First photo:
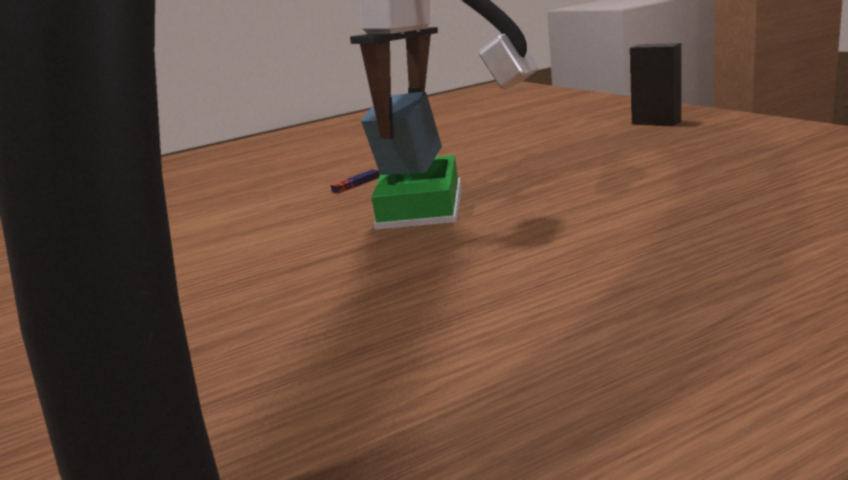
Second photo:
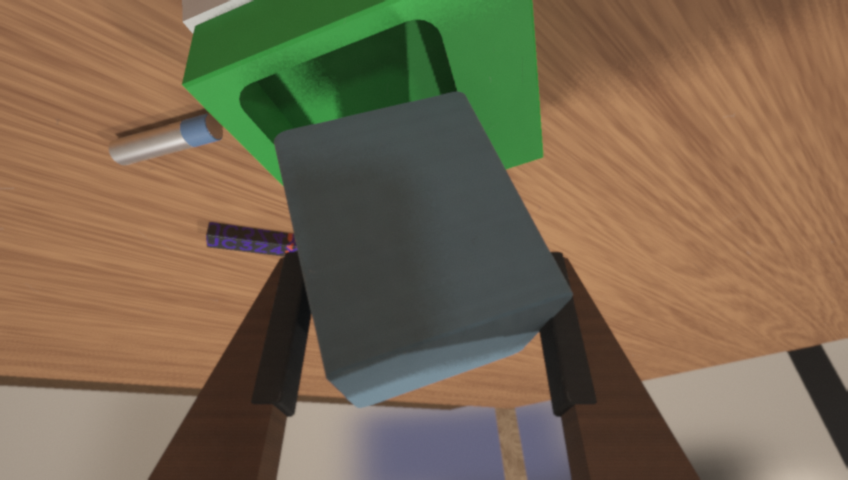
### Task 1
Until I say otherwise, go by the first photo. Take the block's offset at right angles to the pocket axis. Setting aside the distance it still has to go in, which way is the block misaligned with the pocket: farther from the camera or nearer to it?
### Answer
Farther
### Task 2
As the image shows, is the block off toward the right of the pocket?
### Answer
No
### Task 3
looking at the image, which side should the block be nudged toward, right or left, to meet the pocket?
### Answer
right
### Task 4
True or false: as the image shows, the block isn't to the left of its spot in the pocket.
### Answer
False
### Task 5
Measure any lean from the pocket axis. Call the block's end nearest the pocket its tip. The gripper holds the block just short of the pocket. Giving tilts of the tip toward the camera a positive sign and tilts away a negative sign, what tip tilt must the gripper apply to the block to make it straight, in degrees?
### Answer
+7°
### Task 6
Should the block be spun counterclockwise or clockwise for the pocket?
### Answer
Counterclockwise
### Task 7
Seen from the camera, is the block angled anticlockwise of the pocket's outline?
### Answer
No
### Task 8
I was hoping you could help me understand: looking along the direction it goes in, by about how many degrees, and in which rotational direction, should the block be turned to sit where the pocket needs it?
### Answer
17° counterclockwise
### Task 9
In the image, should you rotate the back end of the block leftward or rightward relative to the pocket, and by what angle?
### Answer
Rightward, 8°
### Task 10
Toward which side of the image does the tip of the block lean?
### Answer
Right
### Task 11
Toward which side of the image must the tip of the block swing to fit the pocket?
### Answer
Left
